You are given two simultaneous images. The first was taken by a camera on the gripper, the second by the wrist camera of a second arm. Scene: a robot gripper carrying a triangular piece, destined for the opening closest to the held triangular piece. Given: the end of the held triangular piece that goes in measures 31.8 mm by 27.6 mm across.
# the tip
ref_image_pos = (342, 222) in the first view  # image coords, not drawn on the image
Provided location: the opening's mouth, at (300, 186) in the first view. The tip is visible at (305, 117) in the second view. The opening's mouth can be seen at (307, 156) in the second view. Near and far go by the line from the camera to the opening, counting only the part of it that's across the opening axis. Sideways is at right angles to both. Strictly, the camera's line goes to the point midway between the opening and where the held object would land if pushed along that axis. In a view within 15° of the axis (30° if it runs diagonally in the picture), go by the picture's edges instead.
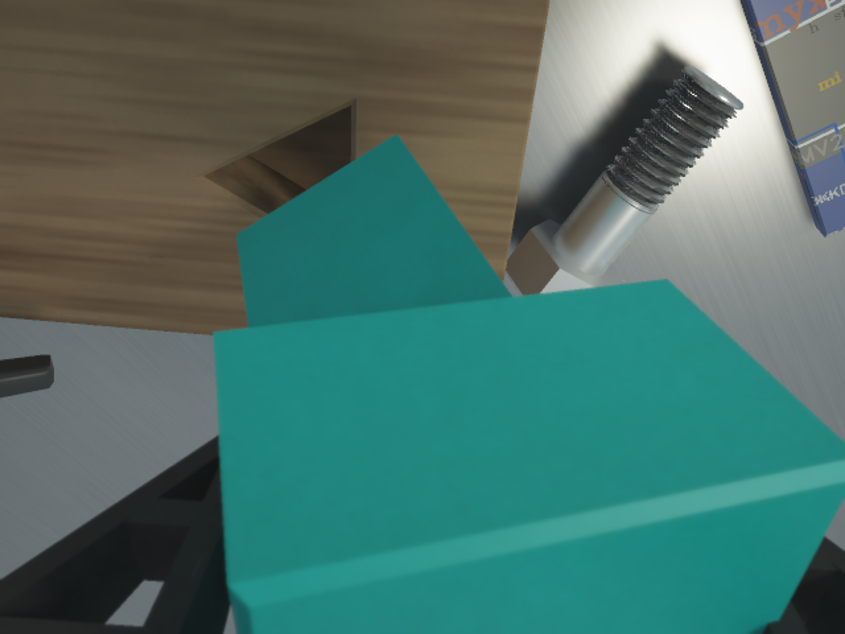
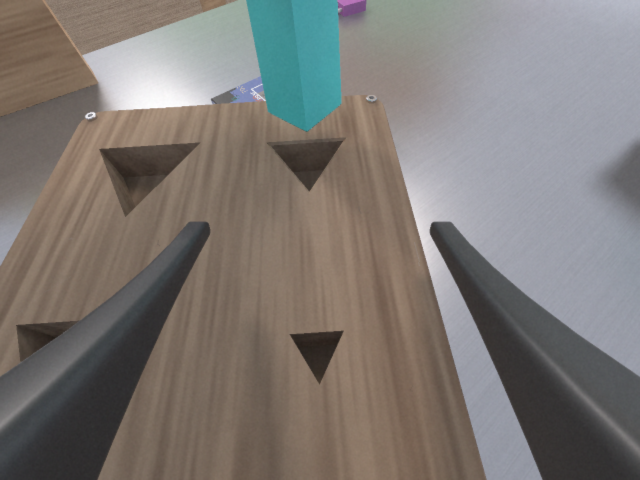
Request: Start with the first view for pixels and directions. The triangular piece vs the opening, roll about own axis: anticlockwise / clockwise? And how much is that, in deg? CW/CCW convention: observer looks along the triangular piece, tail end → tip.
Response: anticlockwise, 2 deg

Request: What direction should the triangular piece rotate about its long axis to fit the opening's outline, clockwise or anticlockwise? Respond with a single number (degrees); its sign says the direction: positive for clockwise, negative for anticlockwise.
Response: +2

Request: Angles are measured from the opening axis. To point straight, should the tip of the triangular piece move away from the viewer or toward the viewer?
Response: toward

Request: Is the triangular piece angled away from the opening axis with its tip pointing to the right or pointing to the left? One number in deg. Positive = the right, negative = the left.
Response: -16

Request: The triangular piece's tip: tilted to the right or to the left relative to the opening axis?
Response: left

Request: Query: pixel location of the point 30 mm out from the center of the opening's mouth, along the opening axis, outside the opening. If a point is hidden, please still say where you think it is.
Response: (264, 270)

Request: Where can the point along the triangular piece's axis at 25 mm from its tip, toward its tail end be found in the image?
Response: (372, 295)

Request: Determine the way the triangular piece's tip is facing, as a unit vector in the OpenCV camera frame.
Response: [-0.27, -0.54, 0.80]

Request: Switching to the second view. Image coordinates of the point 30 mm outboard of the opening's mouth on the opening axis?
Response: (301, 89)

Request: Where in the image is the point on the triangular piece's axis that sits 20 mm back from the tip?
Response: (299, 61)

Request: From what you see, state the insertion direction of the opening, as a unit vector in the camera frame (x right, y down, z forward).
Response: [0.03, 0.52, 0.85]

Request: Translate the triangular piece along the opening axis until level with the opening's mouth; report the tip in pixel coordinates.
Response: (307, 140)

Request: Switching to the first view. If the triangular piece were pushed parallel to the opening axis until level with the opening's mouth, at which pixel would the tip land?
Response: (351, 193)
